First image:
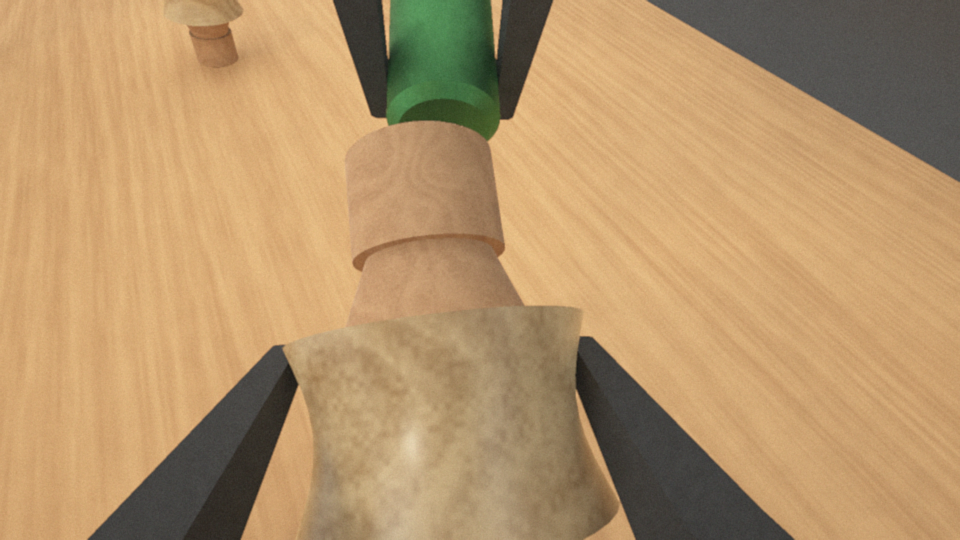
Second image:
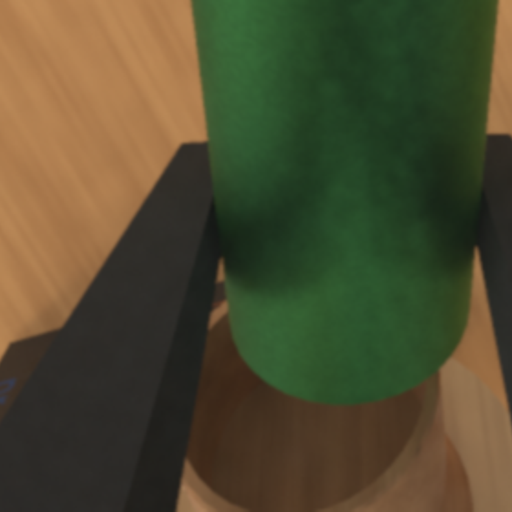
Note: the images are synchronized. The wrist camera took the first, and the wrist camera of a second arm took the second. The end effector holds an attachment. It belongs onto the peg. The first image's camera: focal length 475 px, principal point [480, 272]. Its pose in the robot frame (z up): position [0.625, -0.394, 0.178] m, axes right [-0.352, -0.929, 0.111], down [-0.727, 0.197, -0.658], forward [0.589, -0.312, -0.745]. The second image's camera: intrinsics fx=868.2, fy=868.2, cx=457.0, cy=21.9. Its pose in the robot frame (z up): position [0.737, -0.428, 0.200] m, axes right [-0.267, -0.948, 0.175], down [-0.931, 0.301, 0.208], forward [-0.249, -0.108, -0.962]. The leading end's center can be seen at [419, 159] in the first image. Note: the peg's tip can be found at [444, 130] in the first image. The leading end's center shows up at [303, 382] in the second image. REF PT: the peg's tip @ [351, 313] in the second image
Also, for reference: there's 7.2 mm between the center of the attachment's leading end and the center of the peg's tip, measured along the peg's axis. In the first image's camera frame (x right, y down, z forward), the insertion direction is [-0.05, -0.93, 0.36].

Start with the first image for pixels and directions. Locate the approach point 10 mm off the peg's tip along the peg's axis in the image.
[445, 178]
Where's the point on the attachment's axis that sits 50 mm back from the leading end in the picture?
[453, 467]
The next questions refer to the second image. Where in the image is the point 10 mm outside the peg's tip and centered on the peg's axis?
[352, 385]
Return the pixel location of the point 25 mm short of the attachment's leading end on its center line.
[335, 498]
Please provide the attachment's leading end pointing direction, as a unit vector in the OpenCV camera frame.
[-0.02, -0.77, -0.64]
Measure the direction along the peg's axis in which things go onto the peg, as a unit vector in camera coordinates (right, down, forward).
[0.06, -0.85, -0.52]
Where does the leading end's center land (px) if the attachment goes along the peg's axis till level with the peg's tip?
[300, 329]
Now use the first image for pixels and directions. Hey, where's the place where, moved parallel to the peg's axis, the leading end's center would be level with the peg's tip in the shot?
[419, 125]
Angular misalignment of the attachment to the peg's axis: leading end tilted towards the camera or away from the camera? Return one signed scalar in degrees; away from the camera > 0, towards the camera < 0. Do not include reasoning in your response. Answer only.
-8
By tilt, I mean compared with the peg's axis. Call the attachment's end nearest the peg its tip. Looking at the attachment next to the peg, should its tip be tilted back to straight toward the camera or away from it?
Its tip should be tilted back away from the camera.
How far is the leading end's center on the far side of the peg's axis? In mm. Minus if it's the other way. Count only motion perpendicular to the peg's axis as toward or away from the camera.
-1.4
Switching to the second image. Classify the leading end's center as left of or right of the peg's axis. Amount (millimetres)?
left, 4.5 mm
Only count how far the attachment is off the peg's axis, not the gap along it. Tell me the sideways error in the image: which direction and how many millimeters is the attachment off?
Left, 4.5 mm
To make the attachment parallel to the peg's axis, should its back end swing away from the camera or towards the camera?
towards
